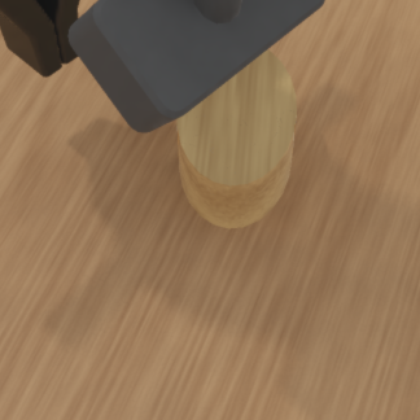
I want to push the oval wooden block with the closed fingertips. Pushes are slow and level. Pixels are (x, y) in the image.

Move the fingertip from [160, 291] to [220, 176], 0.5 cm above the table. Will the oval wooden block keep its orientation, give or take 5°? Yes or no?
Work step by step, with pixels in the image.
In the image, it goes mostly up.
The center of mass is at [236, 132]. Projected to the push's height, it's at [235, 146].
The push's line passes through the center of mass.
Pushing up, through the center of mass, slides it with almost no turn.
Answer: Yes
